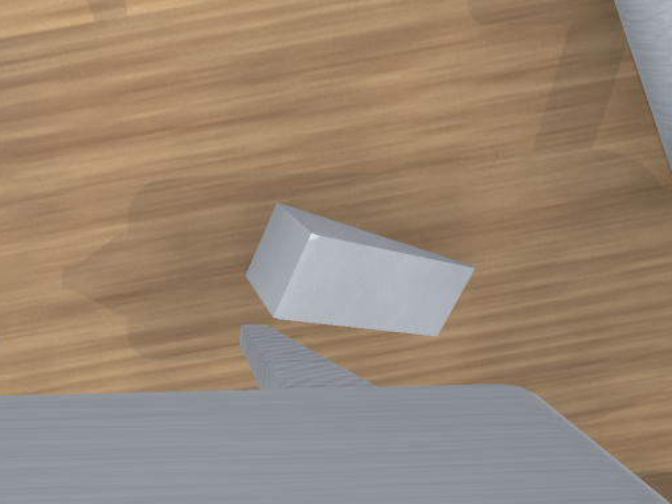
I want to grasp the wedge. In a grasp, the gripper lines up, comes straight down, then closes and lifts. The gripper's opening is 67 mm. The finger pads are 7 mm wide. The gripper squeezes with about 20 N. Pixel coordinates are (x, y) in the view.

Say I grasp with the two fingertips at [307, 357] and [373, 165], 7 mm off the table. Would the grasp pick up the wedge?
Yes.
